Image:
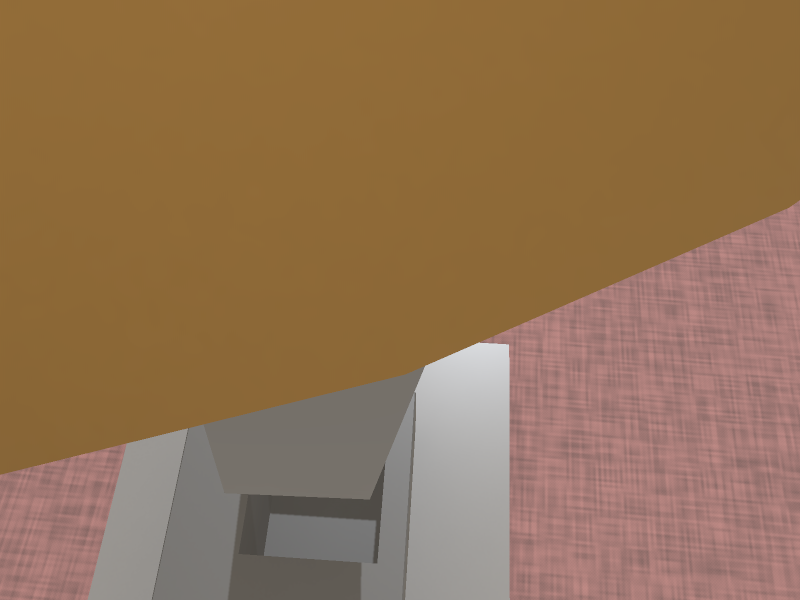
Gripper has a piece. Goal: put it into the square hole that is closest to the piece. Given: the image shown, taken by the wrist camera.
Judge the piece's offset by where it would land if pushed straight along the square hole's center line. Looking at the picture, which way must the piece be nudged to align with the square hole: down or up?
Down
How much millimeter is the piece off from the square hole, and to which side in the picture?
0.6 mm to the right
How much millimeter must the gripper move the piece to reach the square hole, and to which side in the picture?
0.6 mm to the left
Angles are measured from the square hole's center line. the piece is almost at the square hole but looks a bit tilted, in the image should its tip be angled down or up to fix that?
its tip should be angled up.
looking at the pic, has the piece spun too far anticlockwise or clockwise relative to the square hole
anticlockwise
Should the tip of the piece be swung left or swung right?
It should be swung right.
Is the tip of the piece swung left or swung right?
It's swung left.
